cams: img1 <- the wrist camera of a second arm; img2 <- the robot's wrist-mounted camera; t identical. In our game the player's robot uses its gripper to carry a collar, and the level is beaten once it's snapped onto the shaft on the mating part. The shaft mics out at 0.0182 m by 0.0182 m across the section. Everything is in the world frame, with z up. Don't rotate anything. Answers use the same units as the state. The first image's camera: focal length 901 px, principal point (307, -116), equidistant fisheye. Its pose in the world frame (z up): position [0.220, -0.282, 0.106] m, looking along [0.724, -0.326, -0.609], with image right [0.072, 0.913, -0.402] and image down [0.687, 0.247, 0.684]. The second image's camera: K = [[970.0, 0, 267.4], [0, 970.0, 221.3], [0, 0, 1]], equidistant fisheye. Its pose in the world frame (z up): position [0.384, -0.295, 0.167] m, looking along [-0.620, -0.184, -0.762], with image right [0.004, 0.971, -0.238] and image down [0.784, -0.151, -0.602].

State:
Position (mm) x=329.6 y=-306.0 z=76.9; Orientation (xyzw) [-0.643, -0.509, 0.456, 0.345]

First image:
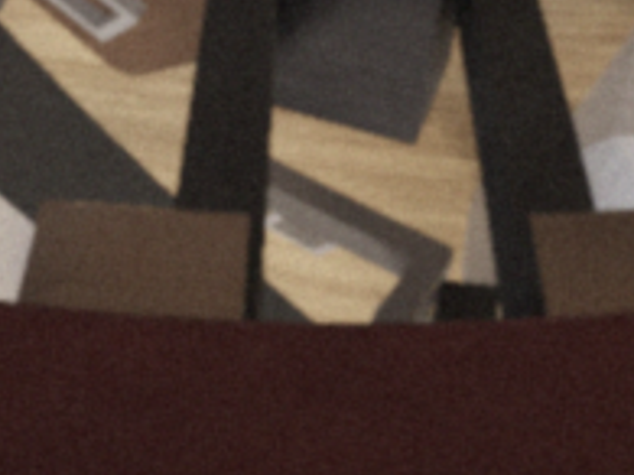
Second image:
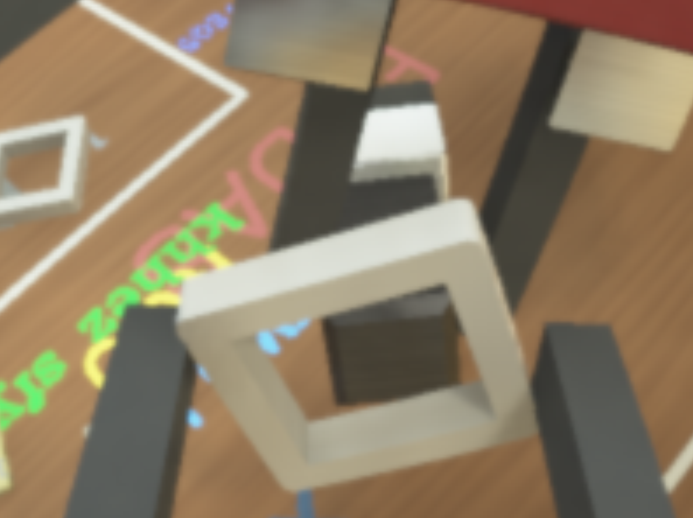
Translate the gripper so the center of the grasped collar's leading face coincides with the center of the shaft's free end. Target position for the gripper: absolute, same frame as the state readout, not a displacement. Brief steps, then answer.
Now at x=329.6 y=-306.0 z=76.9
Move by x=-10.3 y=0.5 z=-23.5
x: 329.6 - 10.3 = 319.3
y: -306.0 + 0.5 = -305.5
z: 76.9 - 23.5 = 53.4
Answer: x=319.3 y=-305.5 z=53.4
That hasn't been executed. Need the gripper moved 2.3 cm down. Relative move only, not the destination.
x=0.0 y=0.0 z=-23.0
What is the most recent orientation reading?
[-0.643, -0.509, 0.456, 0.345]
